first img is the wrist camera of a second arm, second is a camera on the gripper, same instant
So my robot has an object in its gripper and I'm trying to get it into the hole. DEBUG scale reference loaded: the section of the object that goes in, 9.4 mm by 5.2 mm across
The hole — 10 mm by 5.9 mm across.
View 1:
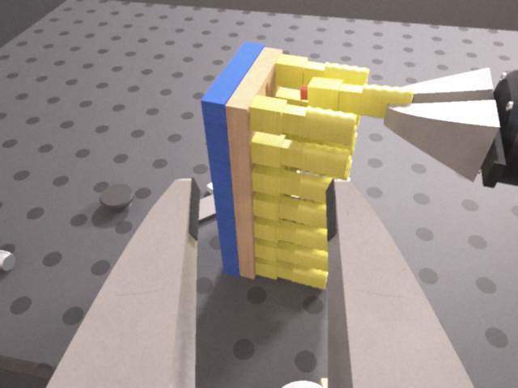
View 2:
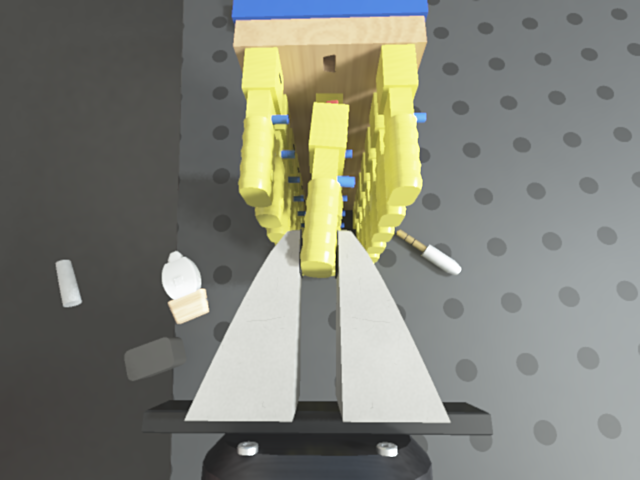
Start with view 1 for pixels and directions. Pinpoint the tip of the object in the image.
[301, 93]
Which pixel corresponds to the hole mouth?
[266, 90]
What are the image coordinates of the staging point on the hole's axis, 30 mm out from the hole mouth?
[309, 97]
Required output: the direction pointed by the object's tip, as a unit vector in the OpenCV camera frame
[-0.92, -0.19, 0.33]
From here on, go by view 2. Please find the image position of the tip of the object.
[331, 108]
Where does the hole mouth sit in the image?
[329, 63]
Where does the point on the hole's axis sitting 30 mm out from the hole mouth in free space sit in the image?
[329, 121]
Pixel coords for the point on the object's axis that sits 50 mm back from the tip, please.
[321, 214]
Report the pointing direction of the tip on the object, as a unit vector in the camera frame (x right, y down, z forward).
[0.08, -0.92, 0.37]
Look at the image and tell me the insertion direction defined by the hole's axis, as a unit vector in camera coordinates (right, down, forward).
[0.01, -0.96, 0.28]
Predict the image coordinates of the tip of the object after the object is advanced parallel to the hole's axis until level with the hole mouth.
[331, 61]
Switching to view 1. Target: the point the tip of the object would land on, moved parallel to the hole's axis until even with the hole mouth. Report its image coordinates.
[266, 87]
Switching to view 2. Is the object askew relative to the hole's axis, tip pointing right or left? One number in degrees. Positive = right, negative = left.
4
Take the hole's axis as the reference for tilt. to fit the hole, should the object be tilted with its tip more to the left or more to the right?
left
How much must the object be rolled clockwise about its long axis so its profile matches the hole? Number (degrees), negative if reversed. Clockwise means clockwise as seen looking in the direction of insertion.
-2
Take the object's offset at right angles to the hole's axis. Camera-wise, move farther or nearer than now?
Farther
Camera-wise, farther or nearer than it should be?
Nearer
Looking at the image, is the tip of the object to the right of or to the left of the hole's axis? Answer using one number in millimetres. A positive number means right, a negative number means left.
0.9
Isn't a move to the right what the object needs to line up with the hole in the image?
No
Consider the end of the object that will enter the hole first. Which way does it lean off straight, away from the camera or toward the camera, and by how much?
Away from the camera, 6°
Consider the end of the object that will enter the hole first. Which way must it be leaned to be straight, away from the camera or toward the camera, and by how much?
Toward the camera, 6°
